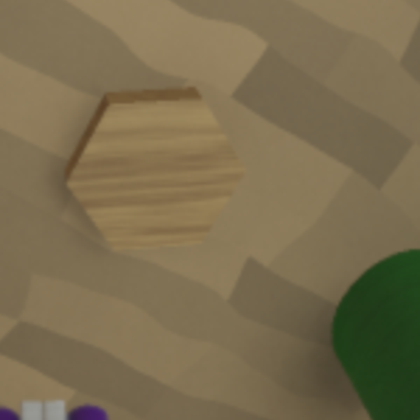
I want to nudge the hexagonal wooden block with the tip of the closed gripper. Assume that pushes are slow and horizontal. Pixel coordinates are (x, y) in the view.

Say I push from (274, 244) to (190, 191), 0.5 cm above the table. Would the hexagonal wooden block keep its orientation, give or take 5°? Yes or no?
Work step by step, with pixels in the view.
In the view, it goes mostly left.
The center of mass is at (154, 169).
The push's line passes through the center of mass.
Pushing left, through the center of mass, slides it with almost no turn.
Answer: Yes
